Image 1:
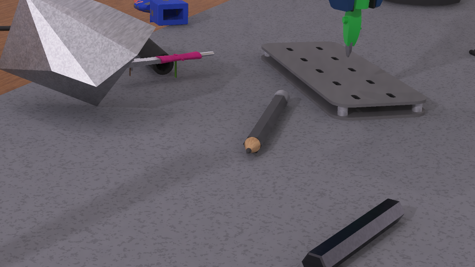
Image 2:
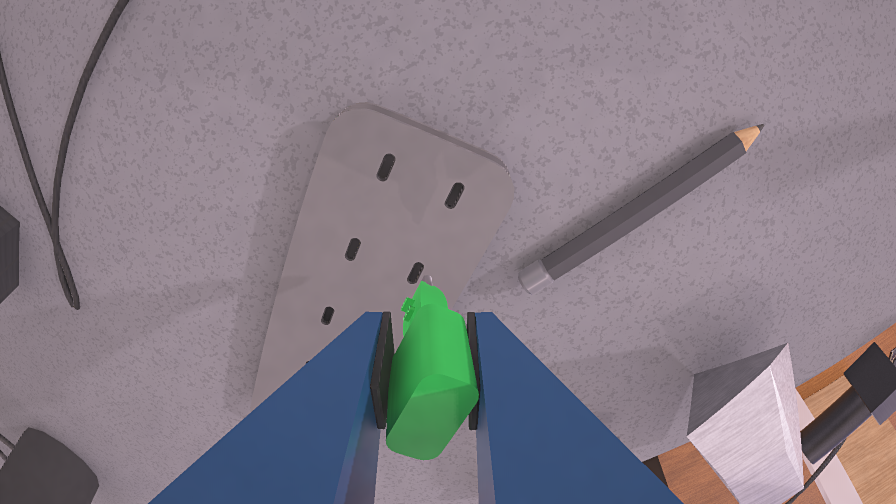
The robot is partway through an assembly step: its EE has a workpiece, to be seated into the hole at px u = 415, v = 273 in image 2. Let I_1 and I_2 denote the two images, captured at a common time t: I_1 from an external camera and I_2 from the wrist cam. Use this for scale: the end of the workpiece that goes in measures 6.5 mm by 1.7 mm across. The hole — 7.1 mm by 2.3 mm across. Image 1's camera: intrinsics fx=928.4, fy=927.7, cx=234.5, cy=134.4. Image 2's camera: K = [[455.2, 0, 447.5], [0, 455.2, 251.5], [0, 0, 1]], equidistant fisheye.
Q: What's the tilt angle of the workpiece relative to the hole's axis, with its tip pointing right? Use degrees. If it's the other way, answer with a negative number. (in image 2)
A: -3

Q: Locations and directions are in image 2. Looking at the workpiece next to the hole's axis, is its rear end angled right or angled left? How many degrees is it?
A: 3 degrees right
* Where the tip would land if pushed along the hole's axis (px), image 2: [426, 244]

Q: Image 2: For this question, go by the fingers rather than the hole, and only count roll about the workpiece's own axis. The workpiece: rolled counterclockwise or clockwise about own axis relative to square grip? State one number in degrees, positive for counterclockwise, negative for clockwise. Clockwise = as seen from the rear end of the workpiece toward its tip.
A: -27
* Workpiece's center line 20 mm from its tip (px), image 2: [425, 322]
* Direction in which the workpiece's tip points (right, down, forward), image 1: [-0.08, 0.88, 0.47]

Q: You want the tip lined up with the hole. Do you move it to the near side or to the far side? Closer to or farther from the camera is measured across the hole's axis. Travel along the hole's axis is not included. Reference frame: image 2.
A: Far side
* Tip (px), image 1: [347, 56]

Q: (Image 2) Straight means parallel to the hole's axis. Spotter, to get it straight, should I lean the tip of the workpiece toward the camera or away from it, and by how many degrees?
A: Toward the camera, 10°

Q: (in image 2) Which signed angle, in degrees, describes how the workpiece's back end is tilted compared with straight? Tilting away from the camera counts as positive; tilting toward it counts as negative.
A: -10°
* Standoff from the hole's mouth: 16.6 mm
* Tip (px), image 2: [423, 280]
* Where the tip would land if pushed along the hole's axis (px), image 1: [345, 88]
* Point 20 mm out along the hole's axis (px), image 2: [410, 318]
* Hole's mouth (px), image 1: [336, 83]
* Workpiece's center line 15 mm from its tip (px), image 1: [351, 28]
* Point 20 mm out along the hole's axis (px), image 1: [339, 45]

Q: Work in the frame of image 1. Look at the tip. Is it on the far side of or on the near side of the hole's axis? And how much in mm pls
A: 8.6 mm to the near side

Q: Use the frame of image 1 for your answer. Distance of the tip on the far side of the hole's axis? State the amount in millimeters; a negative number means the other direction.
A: -8.6
